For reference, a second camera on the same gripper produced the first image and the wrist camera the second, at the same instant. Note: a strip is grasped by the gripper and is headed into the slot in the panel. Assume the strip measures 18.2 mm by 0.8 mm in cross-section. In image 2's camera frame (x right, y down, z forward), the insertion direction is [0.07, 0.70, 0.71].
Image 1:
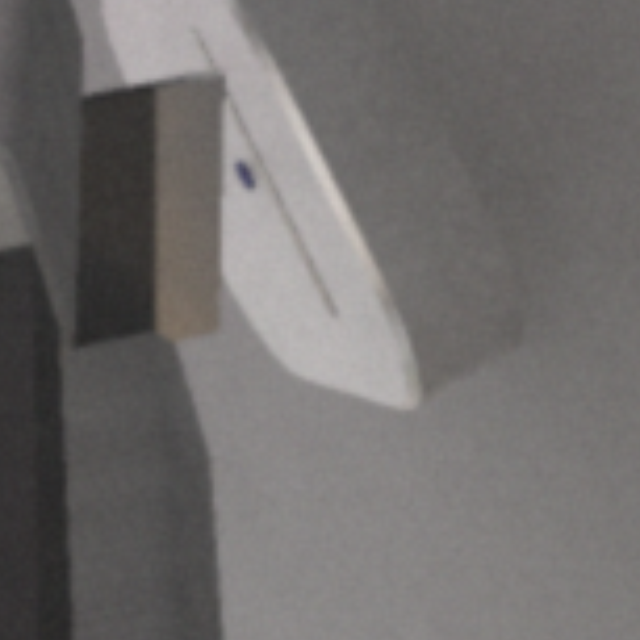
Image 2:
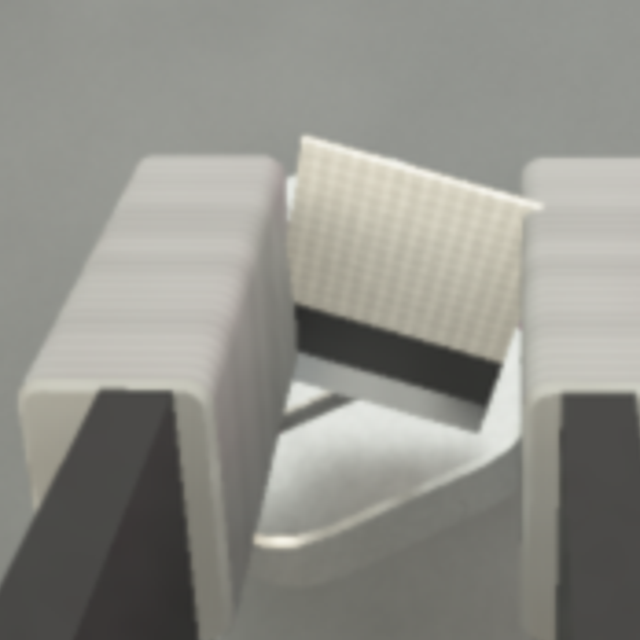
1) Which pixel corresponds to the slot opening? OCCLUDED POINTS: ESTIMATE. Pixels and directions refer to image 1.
(263, 172)

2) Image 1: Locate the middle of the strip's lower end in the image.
(219, 204)

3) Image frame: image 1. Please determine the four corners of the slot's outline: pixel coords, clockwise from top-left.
(190, 33), (195, 30), (338, 315), (331, 313)

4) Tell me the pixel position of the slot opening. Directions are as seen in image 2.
(361, 387)

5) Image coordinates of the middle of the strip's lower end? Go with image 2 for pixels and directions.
(373, 400)

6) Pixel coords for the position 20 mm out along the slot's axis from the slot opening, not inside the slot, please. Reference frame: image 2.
(323, 242)

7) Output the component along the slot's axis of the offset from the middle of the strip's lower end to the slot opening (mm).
4.2 mm

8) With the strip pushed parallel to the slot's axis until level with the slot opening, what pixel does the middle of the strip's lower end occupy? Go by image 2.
(380, 427)

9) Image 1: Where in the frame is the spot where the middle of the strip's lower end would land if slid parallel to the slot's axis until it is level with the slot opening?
(282, 170)

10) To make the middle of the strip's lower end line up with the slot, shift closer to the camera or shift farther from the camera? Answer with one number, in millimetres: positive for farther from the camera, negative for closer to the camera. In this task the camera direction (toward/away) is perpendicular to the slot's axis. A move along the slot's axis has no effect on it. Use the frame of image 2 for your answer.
4.4

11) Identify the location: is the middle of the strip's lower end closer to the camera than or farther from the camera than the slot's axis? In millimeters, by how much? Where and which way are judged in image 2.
closer, 4.4 mm

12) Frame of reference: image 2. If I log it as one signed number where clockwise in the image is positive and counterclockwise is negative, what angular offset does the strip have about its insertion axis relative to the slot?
36°

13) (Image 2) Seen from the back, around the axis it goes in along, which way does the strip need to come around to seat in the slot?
Counterclockwise

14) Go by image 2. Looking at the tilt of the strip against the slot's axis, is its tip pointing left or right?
left

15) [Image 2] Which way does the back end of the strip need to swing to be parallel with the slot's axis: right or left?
left

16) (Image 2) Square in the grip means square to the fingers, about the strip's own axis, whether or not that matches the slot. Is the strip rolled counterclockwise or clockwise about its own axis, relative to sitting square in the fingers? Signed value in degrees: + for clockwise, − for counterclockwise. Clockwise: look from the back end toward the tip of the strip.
11

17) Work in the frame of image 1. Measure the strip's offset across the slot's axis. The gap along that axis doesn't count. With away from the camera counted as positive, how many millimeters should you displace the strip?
4.4 mm

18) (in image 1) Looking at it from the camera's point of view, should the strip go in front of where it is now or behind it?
behind

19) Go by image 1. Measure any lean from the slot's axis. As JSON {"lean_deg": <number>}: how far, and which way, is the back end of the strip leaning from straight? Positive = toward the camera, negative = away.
{"lean_deg": 7}

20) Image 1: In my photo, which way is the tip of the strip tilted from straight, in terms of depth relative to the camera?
Away from the camera
